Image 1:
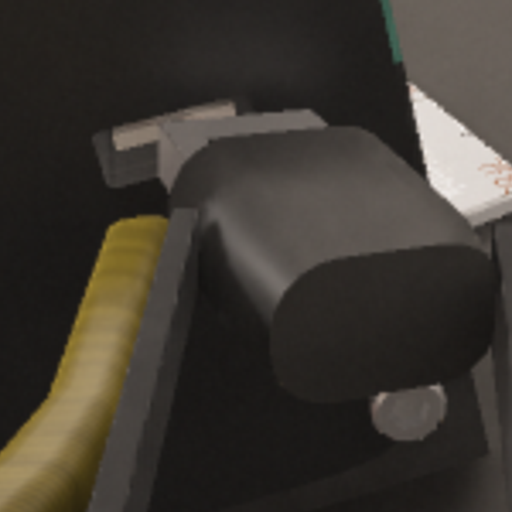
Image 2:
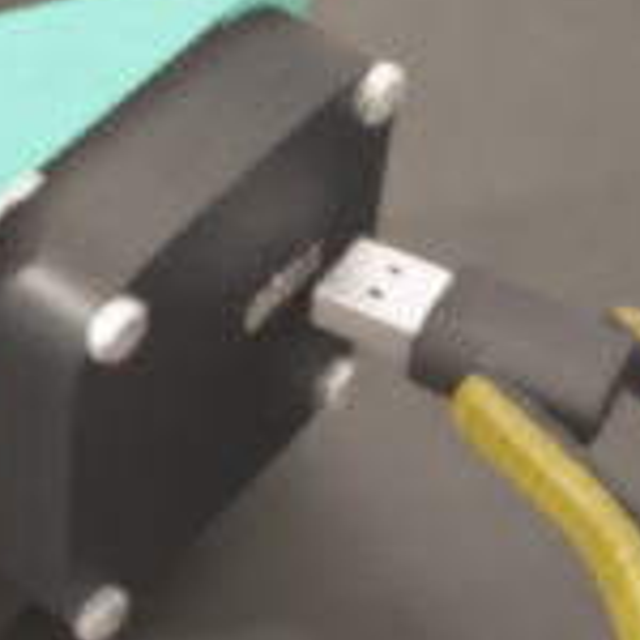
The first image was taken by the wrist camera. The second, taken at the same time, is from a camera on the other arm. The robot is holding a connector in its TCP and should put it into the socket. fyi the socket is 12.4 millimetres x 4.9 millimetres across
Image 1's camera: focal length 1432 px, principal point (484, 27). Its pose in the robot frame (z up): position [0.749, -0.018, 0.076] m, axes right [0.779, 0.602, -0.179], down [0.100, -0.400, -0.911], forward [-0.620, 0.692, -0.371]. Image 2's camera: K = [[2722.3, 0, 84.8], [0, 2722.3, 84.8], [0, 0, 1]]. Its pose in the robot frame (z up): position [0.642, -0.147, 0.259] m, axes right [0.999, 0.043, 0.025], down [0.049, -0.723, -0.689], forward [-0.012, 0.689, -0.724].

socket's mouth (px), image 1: (178, 141)
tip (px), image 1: (236, 142)
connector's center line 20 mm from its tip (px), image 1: (320, 240)
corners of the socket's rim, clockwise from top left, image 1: (90, 134), (248, 92), (263, 148), (108, 190)
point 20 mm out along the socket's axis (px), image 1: (191, 262)
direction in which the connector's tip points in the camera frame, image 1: [-0.42, -0.25, 0.87]
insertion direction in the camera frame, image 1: [-0.24, -0.33, 0.92]
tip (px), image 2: (334, 278)
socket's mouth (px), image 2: (283, 286)
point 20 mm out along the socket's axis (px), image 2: (433, 384)
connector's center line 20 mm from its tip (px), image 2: (504, 349)
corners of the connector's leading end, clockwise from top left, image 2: (359, 236), (351, 269), (308, 321), (315, 288)
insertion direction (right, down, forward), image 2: [-0.76, -0.49, 0.44]
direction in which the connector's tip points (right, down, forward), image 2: [-0.87, -0.35, 0.34]
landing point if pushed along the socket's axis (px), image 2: (308, 261)
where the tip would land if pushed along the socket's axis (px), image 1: (233, 124)
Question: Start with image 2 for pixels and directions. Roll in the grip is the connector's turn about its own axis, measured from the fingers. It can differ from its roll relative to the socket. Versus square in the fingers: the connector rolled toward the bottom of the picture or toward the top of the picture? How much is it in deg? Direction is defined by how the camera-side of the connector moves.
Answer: 1.6 deg down
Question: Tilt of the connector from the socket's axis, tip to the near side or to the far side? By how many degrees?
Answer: 5.7 deg to the near side
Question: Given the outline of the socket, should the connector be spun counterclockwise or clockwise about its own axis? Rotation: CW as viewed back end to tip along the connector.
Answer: counterclockwise
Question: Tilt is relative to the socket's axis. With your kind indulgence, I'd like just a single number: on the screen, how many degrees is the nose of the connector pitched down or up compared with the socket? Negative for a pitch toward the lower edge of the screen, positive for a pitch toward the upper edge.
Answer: -10.3°
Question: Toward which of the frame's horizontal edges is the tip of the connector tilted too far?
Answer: Toward the bottom edge
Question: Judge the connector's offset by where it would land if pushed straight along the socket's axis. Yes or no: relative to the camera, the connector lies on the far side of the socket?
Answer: Yes
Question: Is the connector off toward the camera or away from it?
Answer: away
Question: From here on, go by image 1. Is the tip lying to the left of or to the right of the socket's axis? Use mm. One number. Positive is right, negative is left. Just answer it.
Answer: +4.3
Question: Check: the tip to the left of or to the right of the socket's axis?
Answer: right
